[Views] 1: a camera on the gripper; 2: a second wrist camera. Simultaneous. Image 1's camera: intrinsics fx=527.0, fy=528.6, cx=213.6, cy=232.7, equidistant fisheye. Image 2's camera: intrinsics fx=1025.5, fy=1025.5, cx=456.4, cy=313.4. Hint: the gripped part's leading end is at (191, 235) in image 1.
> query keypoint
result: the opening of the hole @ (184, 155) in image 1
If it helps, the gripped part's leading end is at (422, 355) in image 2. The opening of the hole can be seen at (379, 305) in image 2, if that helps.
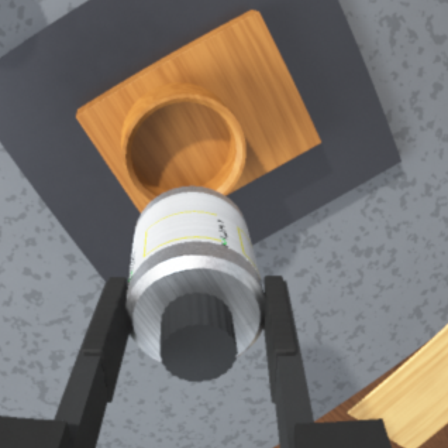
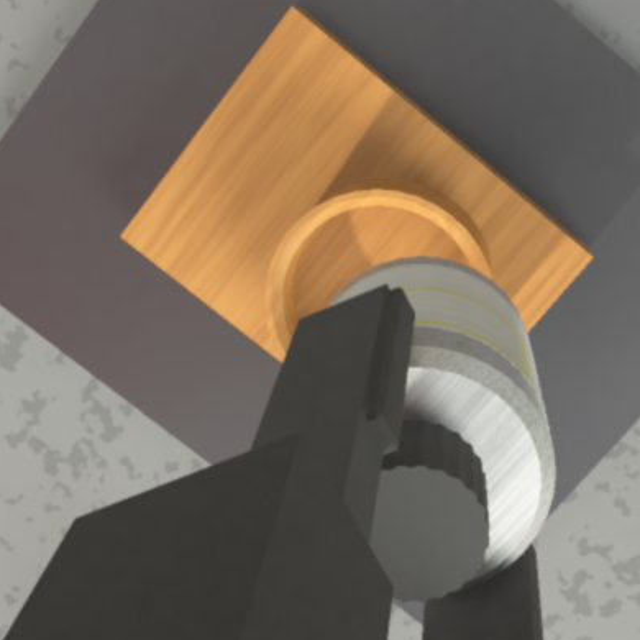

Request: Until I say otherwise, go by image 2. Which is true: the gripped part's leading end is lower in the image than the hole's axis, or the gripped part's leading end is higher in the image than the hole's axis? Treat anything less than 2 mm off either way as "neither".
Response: neither

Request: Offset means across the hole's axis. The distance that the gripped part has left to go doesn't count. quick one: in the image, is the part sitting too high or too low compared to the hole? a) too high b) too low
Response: a

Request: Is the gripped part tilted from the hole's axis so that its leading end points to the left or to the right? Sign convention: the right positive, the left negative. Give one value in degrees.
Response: -3

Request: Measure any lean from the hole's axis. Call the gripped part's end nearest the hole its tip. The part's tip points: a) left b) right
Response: a

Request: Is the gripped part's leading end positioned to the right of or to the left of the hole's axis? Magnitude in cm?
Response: right, 1.19 cm

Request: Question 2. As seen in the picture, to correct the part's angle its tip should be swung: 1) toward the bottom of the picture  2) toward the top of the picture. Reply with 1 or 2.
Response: 1

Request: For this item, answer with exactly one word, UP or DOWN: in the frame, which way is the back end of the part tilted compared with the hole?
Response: DOWN

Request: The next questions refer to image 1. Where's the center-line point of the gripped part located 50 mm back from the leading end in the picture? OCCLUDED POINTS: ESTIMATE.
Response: (197, 337)

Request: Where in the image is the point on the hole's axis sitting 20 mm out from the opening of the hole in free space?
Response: (191, 174)

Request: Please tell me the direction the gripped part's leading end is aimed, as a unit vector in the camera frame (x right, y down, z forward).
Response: [-0.07, -0.47, 0.88]

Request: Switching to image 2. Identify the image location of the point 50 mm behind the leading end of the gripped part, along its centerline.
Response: (413, 508)

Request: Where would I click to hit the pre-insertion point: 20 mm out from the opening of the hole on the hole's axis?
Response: (367, 329)

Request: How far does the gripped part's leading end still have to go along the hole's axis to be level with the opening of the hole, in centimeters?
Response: 4.21 cm

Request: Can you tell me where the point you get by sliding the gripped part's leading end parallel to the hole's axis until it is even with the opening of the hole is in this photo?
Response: (437, 300)

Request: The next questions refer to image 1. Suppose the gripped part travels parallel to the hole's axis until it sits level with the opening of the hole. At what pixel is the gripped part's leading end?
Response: (176, 184)

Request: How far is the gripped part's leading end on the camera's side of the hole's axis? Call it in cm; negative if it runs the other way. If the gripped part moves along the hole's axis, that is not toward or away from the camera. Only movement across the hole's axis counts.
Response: -1.01

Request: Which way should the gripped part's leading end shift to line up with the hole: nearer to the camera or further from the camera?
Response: nearer
